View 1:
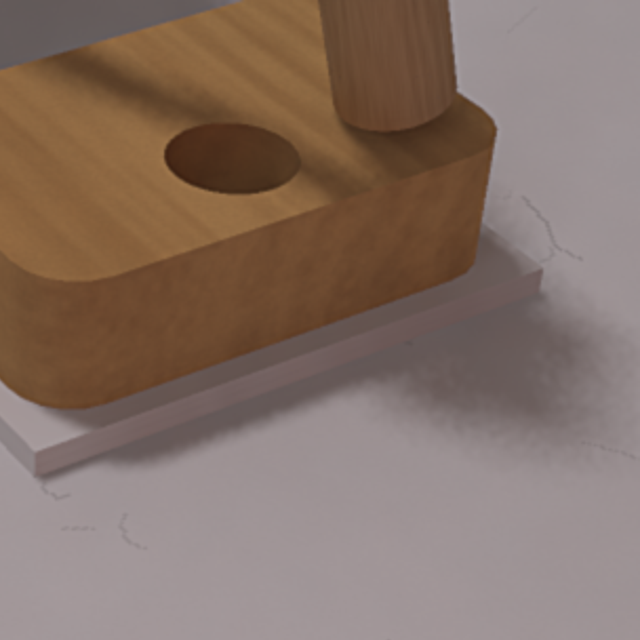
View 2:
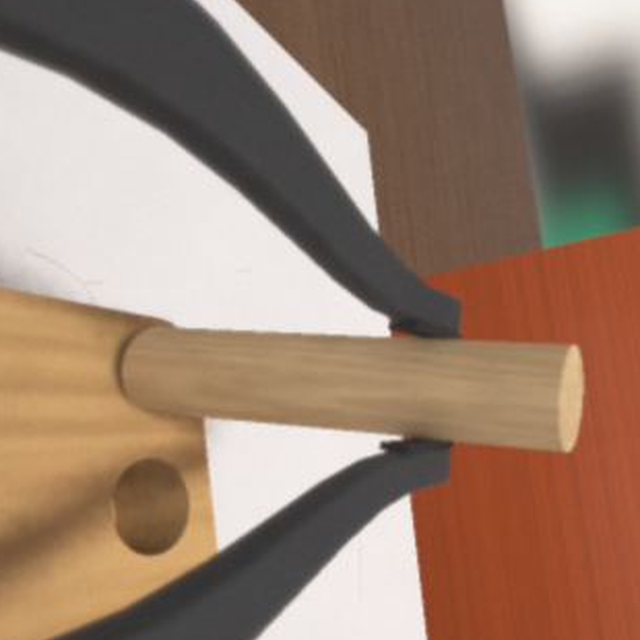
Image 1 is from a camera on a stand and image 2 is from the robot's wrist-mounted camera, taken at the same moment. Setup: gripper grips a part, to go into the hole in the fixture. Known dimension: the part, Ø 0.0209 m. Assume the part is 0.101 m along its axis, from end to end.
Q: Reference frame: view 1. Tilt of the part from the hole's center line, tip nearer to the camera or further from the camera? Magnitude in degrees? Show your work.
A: If it were straight, the part would be seen about 61° from end-on
It's seen about 54° from end-on
Its rear end leans 61 - 54 = 7° nearer to the camera, so its tip points further from the camera
Final answer: Further, 7°
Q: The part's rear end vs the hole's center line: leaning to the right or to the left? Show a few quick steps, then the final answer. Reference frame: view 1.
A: Tip at [394, 93]
10 mm back along its center line: [388, 44]
If it were straight, that would be at [402, 40]
The difference has a component of 12.9 px to the left
At about 6.08 px/mm, that's 12.9 / 6.08 = 2.1 mm
Its rear end leans asin(2.1 / 10) = 12° that way, so its tip points to the right
Final answer: Left
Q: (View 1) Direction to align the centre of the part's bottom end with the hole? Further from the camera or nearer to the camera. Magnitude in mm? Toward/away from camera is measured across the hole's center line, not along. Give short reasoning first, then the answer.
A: View 1: tip at [394, 93], hole at [232, 157]
View 2: tip at [160, 369], hole at [153, 506]
Let g be the gap along the axis, d the offset away from view 1's camera, and s the offset to the right in view 1
s ≈ 25.6 mm
In view 1 it looks 12.9 mm out along the axis: 0.86 g + 0.52 d - 0.02 s = 12.9
In view 2 it looks 4.1 mm out along the axis: 0.72 g - 0.53 d + 0.45 s = 4.1
Solving: g = 3.9 mm, d = 19.3 mm
Final answer: Nearer, 19.3 mm
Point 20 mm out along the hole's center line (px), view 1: [241, 50]
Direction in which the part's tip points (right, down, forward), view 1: [0.22, 0.70, 0.68]
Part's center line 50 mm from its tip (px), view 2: [341, 382]
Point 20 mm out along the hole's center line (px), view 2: [226, 494]
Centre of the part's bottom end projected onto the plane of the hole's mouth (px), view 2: [146, 373]
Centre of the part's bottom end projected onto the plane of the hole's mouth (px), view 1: [391, 114]
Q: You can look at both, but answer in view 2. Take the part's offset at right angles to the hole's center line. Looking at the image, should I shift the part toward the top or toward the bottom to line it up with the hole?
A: Shift it toward the bottom of the image.
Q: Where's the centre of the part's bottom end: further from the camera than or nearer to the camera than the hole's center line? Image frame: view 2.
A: Further
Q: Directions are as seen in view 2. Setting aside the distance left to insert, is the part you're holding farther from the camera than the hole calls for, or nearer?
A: Farther
